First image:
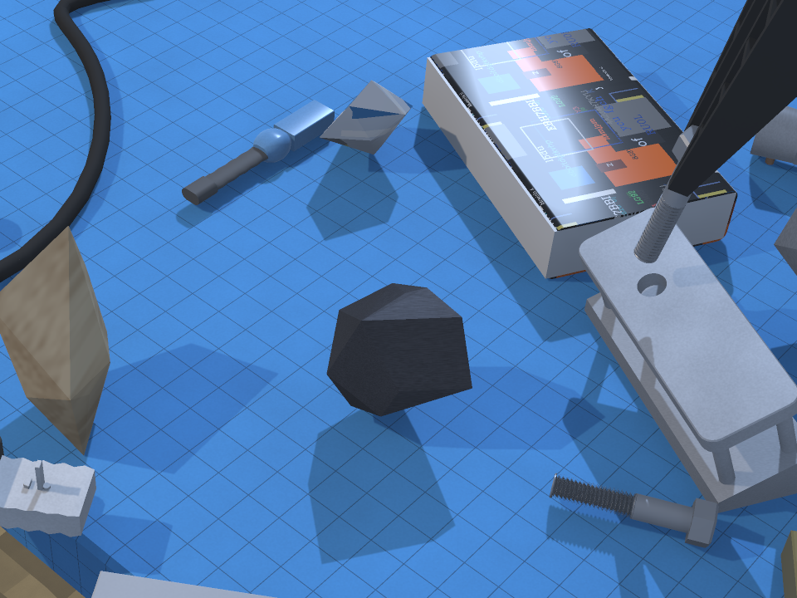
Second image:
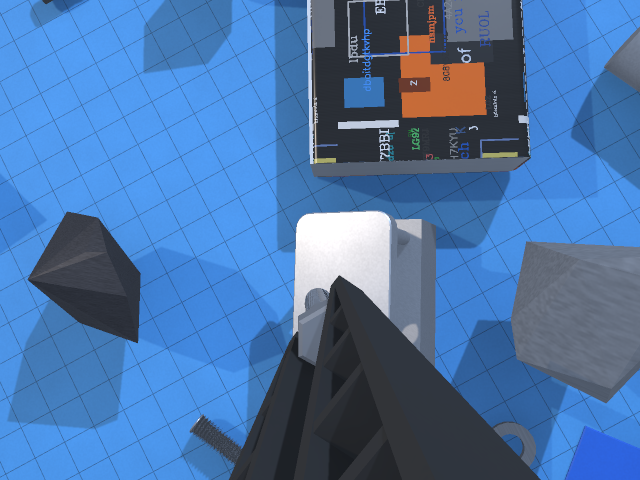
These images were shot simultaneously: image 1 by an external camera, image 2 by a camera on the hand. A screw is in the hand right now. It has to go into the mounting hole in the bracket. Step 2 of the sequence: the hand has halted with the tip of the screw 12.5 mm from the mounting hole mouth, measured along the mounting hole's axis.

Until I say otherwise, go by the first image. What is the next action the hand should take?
Tilt the screw's tail end 30° left, pivoting on its tip. Shift the screw 2.2 mm closer to the camera. Then slide it straight in.
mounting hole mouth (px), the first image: (651, 284)
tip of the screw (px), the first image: (645, 254)
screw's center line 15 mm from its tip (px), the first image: (662, 221)
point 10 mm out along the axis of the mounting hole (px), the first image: (646, 265)
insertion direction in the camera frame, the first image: [0.29, 0.61, 0.74]
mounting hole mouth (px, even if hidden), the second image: (332, 307)
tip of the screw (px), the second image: (318, 301)
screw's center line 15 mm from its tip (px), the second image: (321, 310)
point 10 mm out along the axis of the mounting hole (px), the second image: (318, 308)
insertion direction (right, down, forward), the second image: [0.43, 0.09, 0.90]
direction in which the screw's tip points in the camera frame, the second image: [-0.05, -0.05, 1.00]
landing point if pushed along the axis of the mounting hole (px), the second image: (336, 301)
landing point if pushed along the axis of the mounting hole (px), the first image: (651, 279)
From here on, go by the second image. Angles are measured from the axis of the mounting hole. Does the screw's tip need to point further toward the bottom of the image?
Yes
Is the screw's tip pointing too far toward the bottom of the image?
No
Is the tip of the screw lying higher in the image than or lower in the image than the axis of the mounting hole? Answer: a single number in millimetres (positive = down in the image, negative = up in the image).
-1.9
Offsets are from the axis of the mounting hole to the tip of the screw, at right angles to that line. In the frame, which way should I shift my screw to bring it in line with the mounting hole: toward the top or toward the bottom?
bottom
